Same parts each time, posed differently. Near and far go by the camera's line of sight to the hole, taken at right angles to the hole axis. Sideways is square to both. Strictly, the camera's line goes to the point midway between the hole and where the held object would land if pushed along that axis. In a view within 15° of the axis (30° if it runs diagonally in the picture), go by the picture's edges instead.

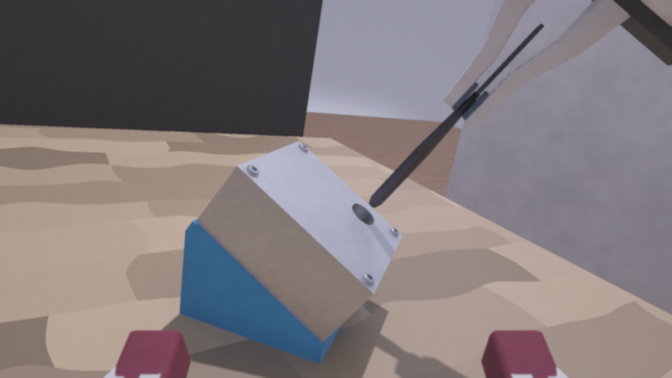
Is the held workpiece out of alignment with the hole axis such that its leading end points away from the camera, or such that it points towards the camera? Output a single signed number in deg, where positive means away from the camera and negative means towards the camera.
0
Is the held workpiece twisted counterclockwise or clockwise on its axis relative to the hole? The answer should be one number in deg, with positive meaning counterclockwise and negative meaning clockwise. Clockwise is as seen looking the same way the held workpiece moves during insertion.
0
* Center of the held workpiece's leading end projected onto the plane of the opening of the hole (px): [363, 214]

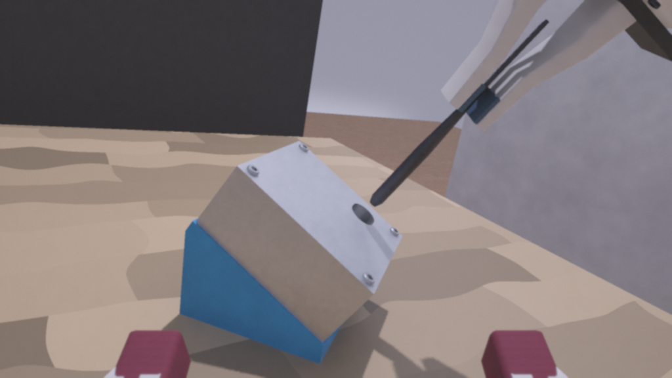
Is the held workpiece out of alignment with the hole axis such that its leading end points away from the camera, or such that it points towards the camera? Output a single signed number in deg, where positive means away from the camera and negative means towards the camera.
0
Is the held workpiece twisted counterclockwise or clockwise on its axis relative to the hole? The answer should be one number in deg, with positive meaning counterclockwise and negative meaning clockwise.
0
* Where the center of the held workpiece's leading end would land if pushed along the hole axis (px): [361, 215]

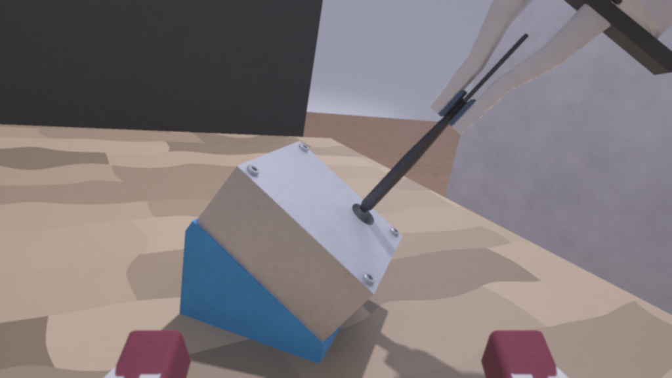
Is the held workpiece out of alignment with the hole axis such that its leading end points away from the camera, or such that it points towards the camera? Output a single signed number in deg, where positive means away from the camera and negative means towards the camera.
0
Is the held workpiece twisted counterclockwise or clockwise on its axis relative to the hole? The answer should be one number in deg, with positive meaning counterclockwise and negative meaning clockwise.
0
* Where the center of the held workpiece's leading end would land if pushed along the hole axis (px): [361, 210]

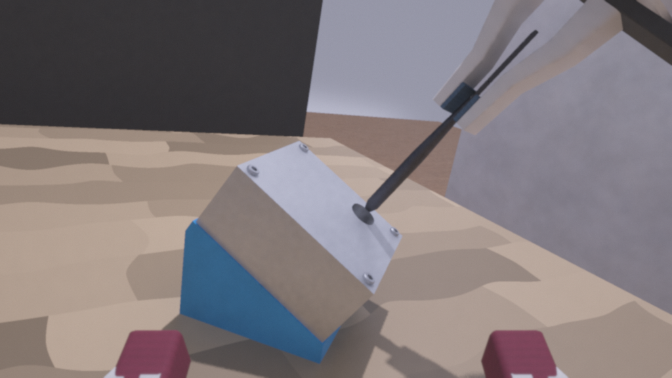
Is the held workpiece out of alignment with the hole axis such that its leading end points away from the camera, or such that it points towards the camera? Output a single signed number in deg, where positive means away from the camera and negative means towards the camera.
0
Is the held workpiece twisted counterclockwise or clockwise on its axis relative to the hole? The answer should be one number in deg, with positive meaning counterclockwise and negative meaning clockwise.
0
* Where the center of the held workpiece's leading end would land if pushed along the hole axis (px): [363, 214]

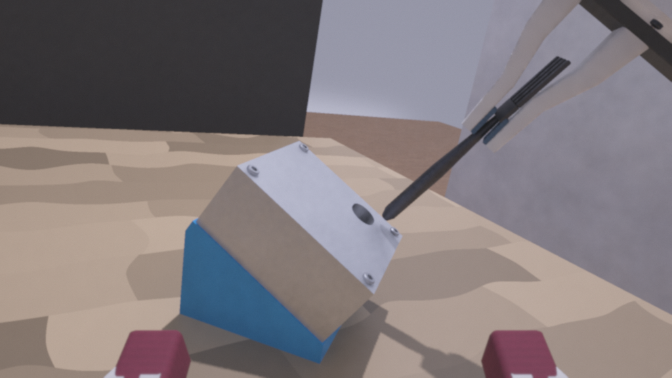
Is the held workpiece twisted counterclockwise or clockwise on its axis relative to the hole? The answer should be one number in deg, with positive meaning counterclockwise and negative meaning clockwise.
11
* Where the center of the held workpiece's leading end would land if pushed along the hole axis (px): [379, 222]

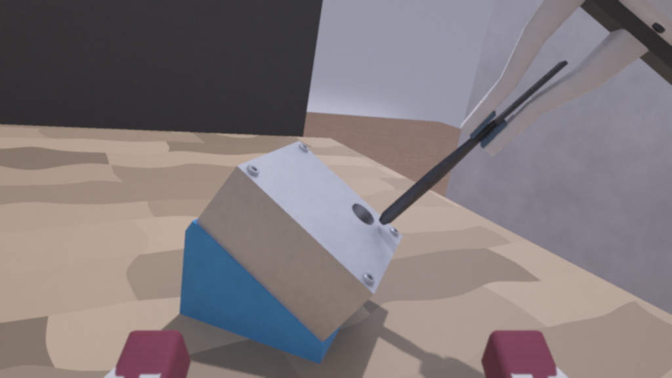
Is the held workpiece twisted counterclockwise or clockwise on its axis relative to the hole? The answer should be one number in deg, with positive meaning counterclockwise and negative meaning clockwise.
-2
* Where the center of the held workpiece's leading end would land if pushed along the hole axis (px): [377, 225]

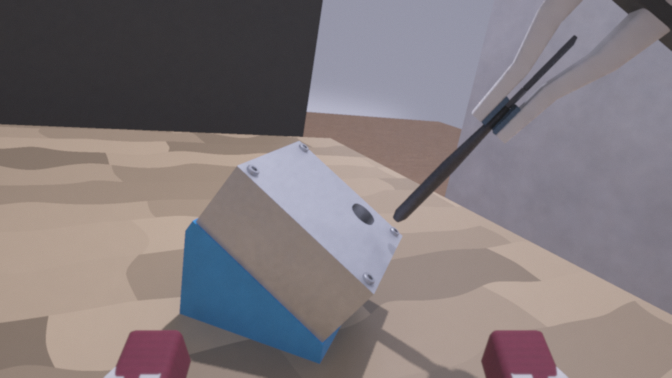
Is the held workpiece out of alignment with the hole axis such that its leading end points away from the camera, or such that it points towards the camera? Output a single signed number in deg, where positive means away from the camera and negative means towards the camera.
0
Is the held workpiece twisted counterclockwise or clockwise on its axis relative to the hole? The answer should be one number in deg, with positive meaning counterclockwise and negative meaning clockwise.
-8
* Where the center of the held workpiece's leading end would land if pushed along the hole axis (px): [381, 233]

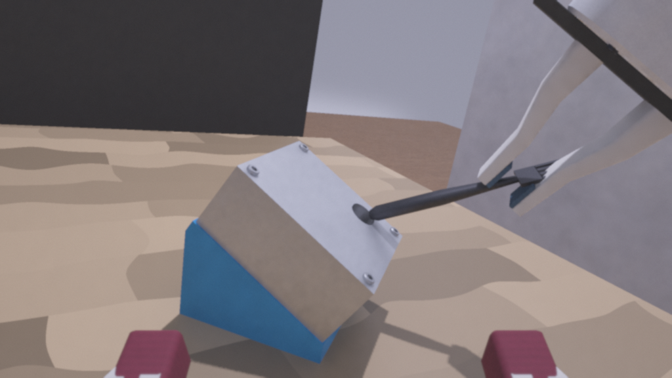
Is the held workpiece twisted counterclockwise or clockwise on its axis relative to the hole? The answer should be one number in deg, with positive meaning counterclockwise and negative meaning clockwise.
12
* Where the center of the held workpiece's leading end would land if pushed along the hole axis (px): [368, 216]
